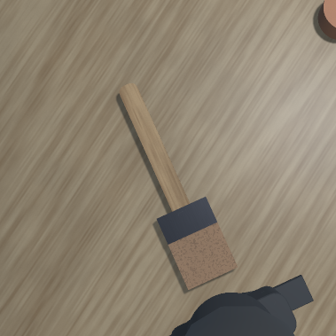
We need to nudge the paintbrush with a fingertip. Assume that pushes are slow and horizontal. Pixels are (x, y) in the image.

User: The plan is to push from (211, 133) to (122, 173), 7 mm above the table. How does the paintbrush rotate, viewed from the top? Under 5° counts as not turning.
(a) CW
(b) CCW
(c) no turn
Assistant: b
